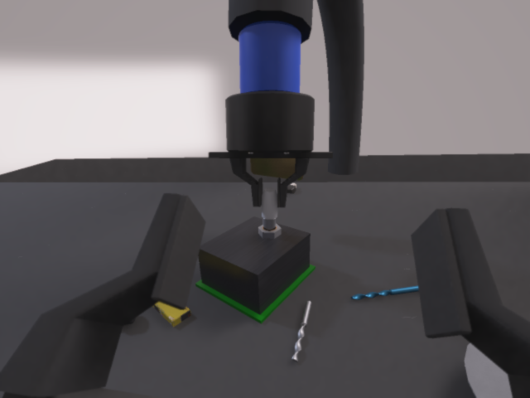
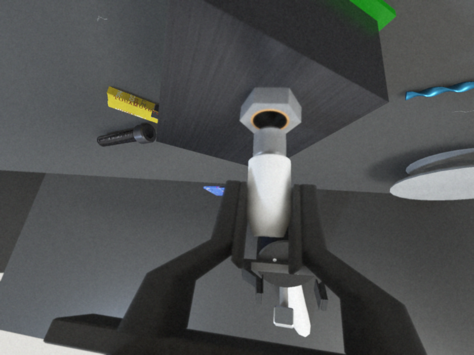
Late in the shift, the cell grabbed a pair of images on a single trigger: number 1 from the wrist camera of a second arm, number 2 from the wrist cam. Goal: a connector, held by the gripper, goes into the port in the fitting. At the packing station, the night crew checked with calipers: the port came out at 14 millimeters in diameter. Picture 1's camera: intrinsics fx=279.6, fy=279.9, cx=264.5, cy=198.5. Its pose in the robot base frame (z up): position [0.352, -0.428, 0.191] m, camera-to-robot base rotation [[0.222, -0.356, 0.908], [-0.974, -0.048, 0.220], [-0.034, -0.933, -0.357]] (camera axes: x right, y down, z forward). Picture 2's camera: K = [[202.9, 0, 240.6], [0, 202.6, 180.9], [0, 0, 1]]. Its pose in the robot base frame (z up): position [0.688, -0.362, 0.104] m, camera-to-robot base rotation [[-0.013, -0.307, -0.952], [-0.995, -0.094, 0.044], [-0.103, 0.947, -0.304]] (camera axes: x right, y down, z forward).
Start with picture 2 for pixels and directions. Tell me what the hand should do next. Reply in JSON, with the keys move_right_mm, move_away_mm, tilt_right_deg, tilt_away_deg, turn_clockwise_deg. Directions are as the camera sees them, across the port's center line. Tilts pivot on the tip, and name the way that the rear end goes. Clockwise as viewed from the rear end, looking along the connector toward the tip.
{"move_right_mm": -0.3, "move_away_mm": -3.9, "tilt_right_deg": -3, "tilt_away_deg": -2, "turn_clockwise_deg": 0}
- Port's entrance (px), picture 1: (269, 227)
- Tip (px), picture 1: (269, 227)
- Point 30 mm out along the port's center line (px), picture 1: (268, 201)
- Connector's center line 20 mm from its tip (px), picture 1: (269, 210)
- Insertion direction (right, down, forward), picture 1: [0.03, 0.93, 0.36]
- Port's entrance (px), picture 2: (269, 121)
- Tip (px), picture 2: (269, 131)
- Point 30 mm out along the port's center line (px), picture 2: (264, 191)
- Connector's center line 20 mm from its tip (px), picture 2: (269, 176)
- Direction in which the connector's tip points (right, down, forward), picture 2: [0.05, -0.96, 0.28]
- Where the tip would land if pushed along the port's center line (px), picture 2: (270, 126)
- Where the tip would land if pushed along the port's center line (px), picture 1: (269, 229)
